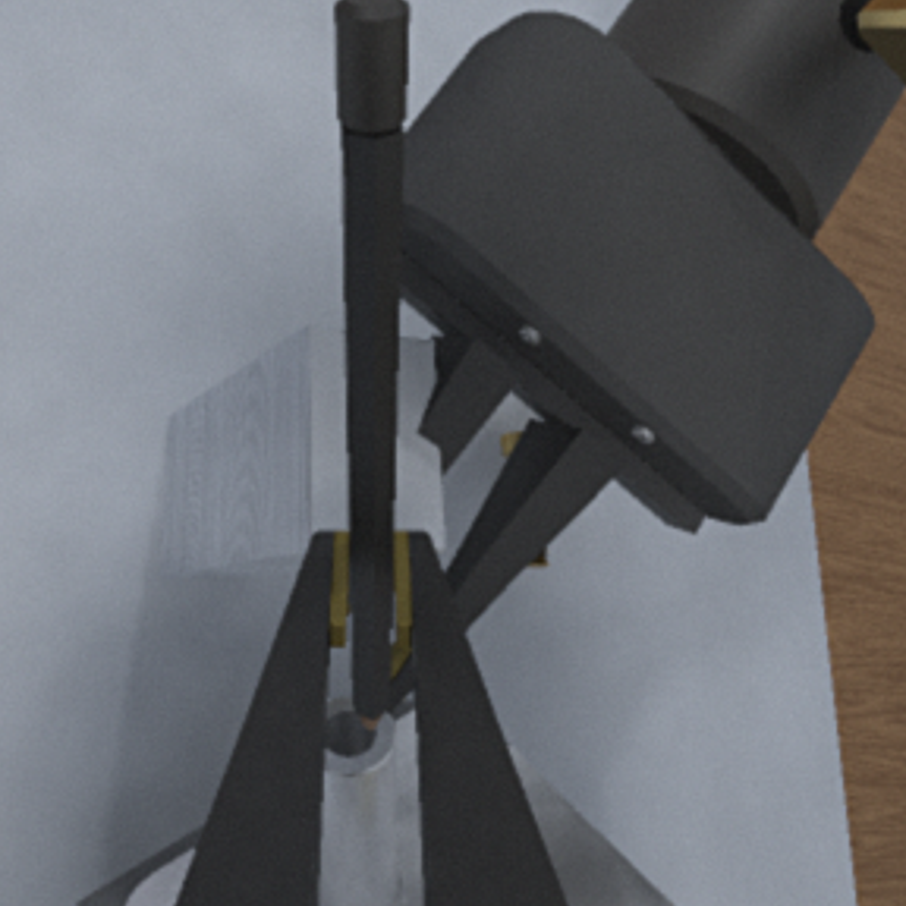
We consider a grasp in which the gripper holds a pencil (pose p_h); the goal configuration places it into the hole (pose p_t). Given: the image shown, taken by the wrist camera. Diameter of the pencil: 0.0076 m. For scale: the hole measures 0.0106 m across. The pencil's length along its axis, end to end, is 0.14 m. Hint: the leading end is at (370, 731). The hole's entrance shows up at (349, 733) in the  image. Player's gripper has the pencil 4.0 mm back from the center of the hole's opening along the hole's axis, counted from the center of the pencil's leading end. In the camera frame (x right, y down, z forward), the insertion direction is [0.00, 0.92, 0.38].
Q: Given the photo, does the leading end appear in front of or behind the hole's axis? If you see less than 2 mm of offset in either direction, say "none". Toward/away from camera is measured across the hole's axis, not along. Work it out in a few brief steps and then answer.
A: Leading end at (370, 731), hole at (349, 733)
Gap along the axis ≈ 4.0 mm
Pushed straight in, it lands at (370, 747)
Its miss has a component of 14.1 px toward the viewer
Scale that way ≈ 4.5 px/mm
Offset = 14.1 / 4.5 = 3.1 mm
Answer: in front
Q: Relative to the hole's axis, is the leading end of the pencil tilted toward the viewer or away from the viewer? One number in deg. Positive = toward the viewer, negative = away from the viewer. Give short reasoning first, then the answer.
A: If it were straight, the pencil would be seen about 41° from end-on
It's seen about 28° from end-on
Its back end leans 41 - 28 = 13° toward the viewer, so its leading end points away from the viewer
Answer: -13
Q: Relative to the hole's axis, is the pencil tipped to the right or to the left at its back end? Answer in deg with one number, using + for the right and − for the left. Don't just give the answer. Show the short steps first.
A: Leading end at (370, 731)
50 mm back along its center line: (371, 563)
If it were straight, that would be at (370, 510)
The difference has a component of 0.9 px to the left
At about 6.23 px/mm, that's 0.9 / 6.23 = 0.1 mm
Its back end leans asin(0.1 / 50) = 0° that way
Answer: 0
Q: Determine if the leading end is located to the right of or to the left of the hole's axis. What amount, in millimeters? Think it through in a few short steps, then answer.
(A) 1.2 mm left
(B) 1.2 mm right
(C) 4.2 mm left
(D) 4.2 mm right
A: Leading end at (370, 731), hole at (349, 733)
Gap along the axis ≈ 4.0 mm
Pushed straight in, it lands at (370, 747)
Its miss has a component of 21.9 px to the right
Scale that way ≈ 5.27 px/mm
Offset = 21.9 / 5.27 = 4.2 mm
Answer: D
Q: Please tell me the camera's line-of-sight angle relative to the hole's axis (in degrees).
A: 41
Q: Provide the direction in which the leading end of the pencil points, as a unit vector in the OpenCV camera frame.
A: [0.00, 0.81, 0.58]
